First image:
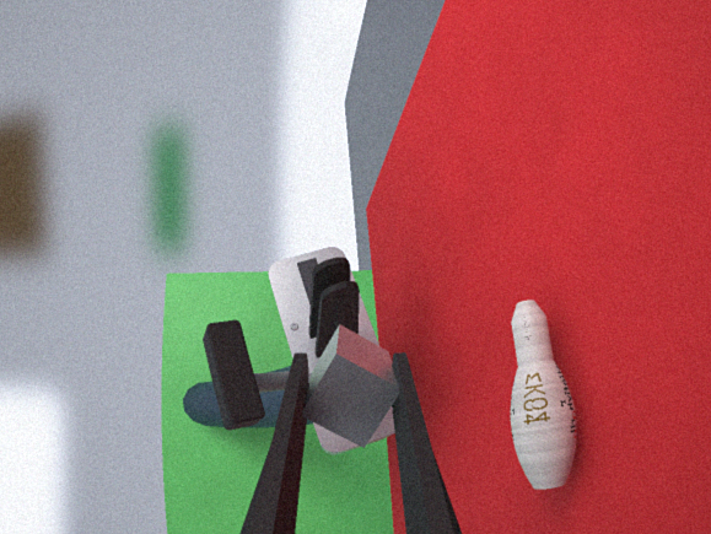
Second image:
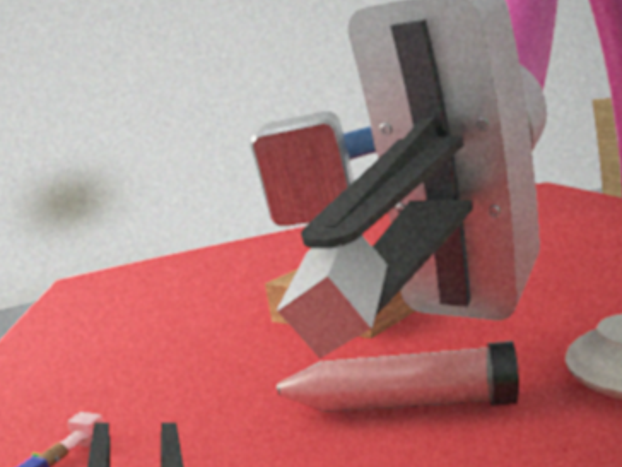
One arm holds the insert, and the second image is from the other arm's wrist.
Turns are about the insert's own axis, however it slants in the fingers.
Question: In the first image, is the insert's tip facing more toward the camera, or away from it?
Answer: away

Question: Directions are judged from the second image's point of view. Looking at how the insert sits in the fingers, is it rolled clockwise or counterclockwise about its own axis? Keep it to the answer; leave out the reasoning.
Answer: counterclockwise

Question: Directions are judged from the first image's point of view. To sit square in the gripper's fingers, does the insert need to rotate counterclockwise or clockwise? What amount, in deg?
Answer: 29.7° counterclockwise

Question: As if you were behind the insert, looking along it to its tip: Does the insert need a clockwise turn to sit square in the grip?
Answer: no
